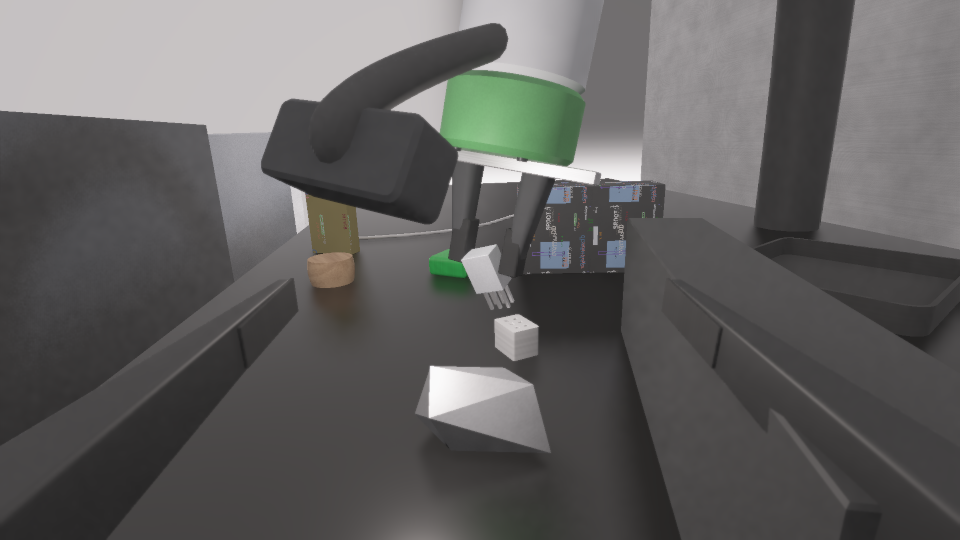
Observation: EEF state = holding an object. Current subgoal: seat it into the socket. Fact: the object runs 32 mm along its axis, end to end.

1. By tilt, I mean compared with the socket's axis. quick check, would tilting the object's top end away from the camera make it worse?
no
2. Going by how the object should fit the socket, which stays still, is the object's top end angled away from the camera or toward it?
The top end is angled 8 degrees toward the camera.
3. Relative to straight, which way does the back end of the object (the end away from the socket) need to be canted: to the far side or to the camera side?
Far side
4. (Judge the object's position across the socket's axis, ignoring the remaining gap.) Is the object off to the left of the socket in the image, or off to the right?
It's off to the left.
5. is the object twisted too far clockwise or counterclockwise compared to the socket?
counterclockwise
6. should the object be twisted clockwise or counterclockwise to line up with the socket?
clockwise
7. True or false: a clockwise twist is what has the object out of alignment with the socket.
False
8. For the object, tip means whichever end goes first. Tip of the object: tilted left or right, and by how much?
Right by 21°
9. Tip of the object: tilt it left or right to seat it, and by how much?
Left by 21°
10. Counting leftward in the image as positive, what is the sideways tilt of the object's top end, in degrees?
21°
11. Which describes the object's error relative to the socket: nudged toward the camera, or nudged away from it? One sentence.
It's nudged away from the camera.
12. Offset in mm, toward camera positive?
-10 mm
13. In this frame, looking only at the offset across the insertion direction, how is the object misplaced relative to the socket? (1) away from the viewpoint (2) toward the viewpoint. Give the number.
1
